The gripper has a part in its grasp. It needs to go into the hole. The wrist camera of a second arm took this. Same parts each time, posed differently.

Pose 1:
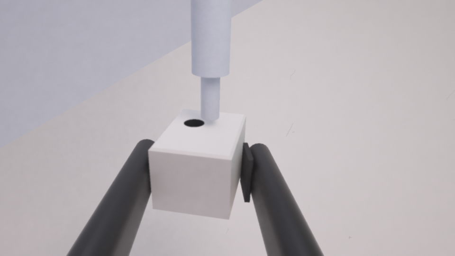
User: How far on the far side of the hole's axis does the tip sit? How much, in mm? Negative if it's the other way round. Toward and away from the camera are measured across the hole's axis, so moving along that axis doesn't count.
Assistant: -1
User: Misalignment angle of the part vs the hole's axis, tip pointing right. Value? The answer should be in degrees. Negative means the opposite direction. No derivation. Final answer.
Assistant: 0.0
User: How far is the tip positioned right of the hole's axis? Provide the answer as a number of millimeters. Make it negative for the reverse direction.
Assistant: 5

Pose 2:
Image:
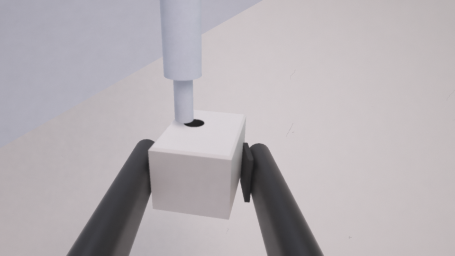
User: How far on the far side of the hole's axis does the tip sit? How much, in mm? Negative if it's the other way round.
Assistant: -1
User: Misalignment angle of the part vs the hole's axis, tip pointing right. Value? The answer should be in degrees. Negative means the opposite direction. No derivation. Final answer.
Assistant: 0.3
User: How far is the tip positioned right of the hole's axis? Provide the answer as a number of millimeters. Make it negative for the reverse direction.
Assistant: -3

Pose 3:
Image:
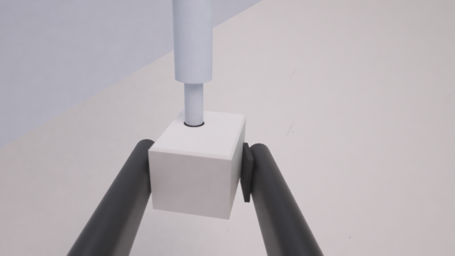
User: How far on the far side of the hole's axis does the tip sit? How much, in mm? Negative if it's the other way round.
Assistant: 0
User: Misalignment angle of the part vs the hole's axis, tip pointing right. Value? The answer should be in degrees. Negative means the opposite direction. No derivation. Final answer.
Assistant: 0.0
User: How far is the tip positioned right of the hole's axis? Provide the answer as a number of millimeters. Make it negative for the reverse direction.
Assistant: 0

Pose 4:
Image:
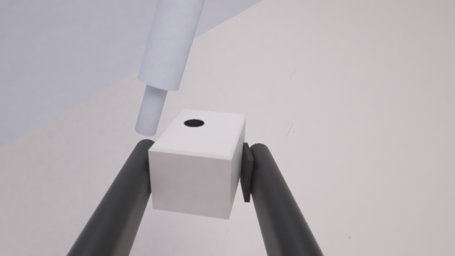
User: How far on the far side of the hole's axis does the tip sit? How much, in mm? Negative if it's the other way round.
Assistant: -12
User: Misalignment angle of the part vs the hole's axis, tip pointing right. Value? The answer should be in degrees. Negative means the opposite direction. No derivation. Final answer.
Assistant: -17.9
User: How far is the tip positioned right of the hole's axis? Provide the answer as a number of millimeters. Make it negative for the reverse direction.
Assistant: -16

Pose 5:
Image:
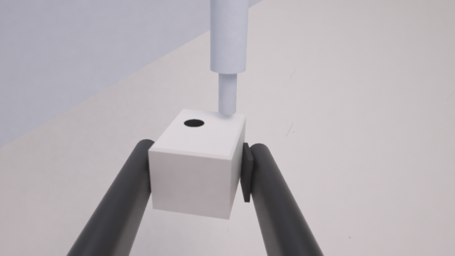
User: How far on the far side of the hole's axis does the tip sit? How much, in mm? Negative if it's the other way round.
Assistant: 5
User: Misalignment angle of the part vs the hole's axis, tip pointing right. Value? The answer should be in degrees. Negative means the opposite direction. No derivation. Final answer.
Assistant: 0.7
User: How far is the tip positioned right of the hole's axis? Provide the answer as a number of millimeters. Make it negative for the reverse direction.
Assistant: 11

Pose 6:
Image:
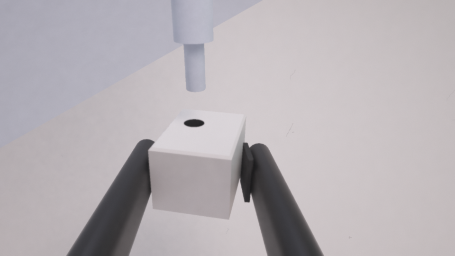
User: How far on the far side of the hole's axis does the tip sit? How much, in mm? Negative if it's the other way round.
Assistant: -2
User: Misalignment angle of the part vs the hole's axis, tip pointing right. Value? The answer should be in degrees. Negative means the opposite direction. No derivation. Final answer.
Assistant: 2.0
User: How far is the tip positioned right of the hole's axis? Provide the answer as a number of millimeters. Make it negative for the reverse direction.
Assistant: 1

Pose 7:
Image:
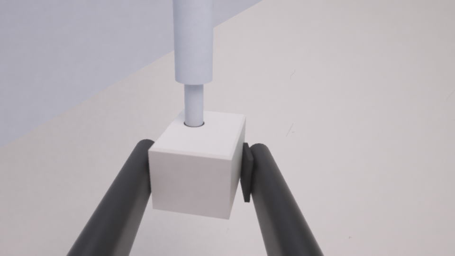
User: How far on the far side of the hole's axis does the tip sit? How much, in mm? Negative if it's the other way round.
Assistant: 0
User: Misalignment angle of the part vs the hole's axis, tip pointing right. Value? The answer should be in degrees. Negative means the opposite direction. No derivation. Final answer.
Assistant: -0.3
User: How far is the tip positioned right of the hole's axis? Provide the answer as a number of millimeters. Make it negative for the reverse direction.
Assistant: 0
